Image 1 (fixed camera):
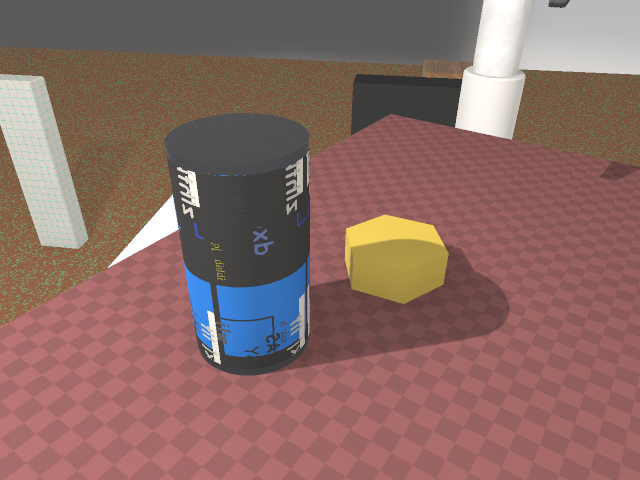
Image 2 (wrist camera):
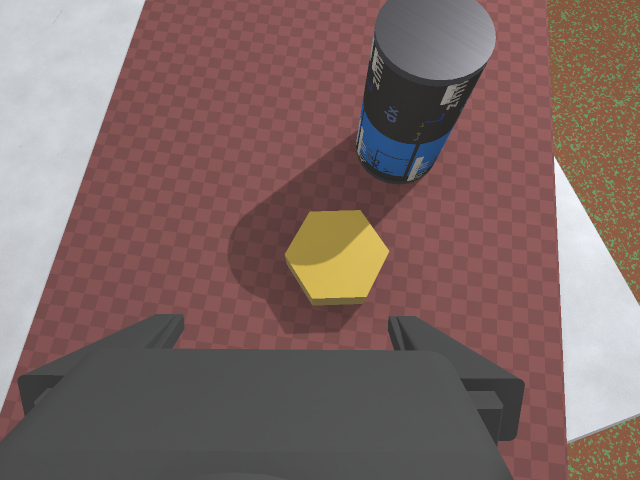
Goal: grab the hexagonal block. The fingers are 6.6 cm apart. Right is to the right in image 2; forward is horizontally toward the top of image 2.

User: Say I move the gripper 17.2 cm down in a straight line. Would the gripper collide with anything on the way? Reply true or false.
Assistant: true
